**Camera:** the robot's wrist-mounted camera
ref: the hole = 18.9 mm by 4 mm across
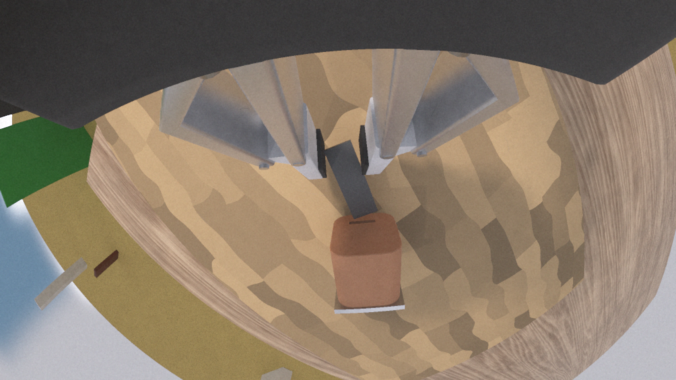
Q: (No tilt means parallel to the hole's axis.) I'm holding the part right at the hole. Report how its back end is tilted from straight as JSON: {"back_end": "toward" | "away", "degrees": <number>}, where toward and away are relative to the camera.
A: {"back_end": "toward", "degrees": 5}
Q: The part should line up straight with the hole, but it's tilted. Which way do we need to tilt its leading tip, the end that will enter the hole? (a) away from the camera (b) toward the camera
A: b
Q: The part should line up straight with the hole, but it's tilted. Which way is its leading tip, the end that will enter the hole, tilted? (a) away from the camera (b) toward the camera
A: a
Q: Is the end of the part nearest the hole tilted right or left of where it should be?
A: right
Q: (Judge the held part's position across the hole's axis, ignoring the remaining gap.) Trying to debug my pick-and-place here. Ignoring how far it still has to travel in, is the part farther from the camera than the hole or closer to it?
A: Closer
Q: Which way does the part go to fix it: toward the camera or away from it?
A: Away from the camera, 3 mm.
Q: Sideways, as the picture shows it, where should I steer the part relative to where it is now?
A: Further left
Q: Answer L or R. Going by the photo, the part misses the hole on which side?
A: R
